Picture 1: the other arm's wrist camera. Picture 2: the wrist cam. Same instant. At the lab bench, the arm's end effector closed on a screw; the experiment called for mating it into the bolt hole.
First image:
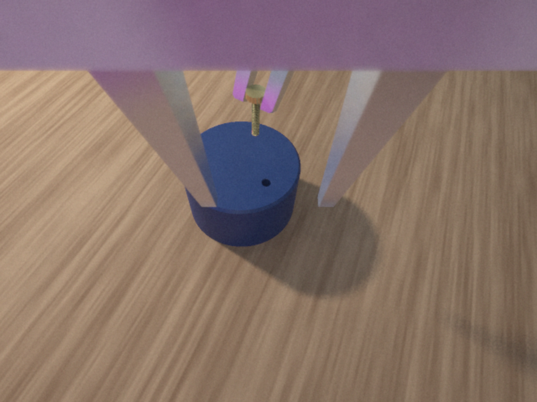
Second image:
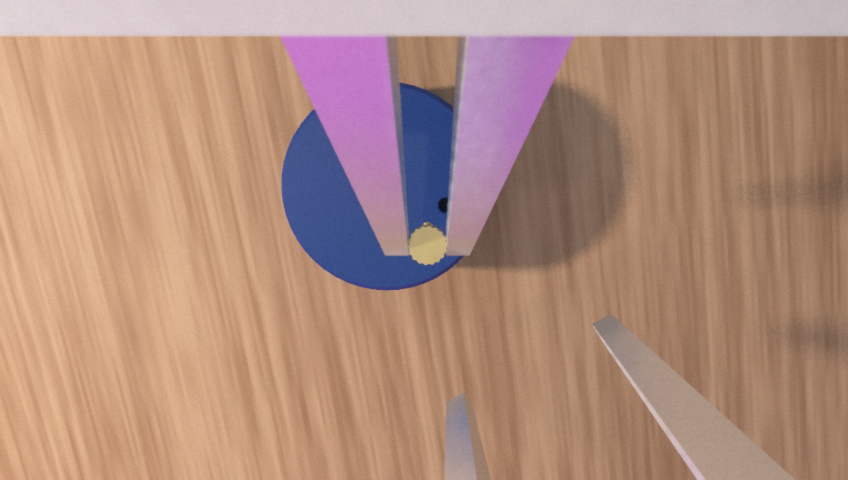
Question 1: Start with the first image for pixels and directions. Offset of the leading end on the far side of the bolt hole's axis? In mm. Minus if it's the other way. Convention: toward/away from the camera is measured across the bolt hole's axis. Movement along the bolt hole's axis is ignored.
1
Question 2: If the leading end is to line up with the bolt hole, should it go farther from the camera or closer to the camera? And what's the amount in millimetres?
Closer, 1 mm
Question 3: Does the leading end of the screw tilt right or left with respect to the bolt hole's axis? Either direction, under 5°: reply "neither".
neither
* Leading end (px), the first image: (255, 133)
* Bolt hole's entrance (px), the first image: (266, 182)
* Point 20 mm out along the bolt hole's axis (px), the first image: (267, 161)
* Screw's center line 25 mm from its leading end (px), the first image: (256, 93)
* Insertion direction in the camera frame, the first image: [-0.04, 0.56, 0.83]
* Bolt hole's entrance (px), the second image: (446, 205)
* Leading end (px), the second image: (427, 228)
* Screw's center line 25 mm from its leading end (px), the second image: (427, 244)
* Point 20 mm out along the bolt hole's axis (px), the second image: (448, 212)
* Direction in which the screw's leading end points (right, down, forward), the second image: [0.00, -0.17, 0.99]
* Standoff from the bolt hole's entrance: 40 mm
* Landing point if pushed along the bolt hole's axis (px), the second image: (427, 211)
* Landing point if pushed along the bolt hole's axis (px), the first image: (254, 180)
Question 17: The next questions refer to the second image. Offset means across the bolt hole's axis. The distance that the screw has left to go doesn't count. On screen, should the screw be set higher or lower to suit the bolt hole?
higher
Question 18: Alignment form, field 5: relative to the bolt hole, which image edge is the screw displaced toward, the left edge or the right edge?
Left edge
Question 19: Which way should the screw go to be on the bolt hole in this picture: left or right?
right
